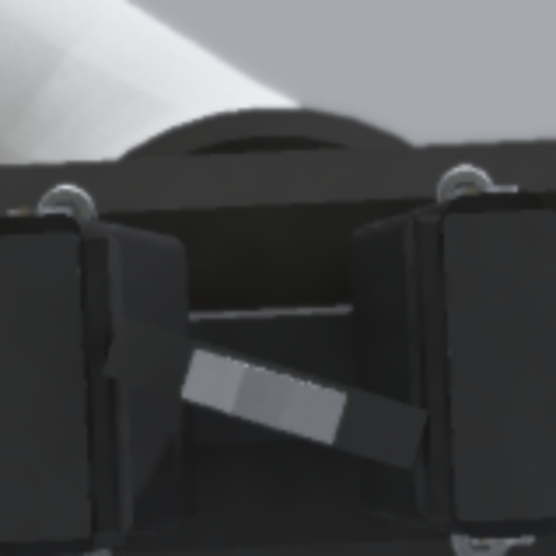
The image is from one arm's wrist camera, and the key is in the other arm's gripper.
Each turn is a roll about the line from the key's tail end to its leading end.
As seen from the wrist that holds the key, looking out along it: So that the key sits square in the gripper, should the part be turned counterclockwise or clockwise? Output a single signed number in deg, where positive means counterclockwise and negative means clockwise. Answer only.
-20
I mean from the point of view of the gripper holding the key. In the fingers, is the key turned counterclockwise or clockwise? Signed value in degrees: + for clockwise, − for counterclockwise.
-20
